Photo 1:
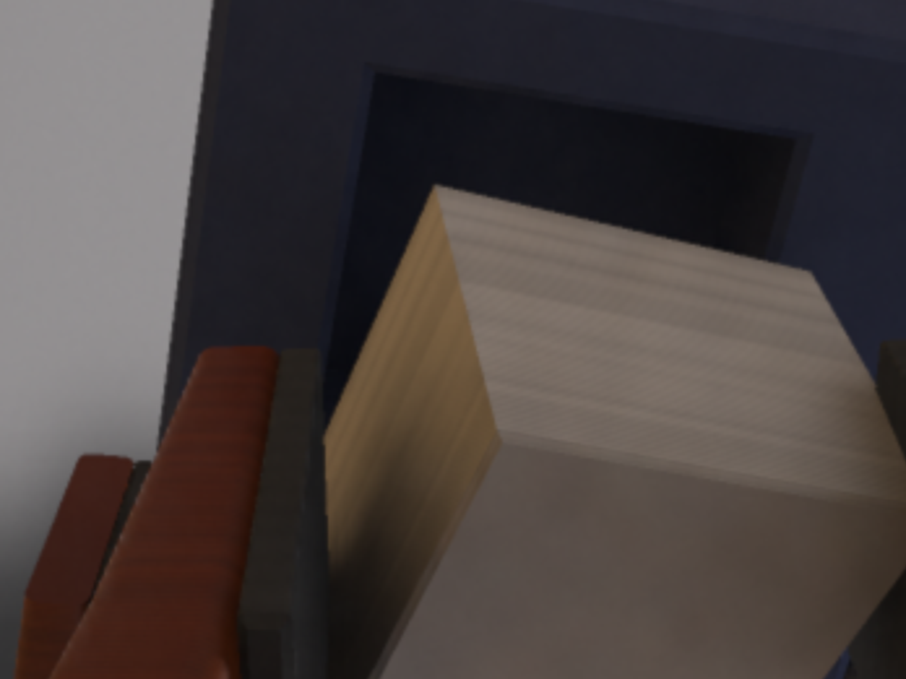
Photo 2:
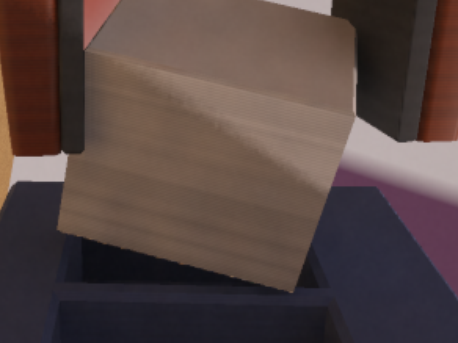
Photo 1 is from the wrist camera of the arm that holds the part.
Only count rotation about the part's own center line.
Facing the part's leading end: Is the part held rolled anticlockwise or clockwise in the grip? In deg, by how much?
anticlockwise, 21°

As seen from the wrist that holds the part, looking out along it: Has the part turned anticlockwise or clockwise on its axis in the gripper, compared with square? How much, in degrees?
clockwise, 21°

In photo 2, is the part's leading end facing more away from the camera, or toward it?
away

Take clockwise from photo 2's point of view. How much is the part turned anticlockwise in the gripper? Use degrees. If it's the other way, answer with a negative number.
-21

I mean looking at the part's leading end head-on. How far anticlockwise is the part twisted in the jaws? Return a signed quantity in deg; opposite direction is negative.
21
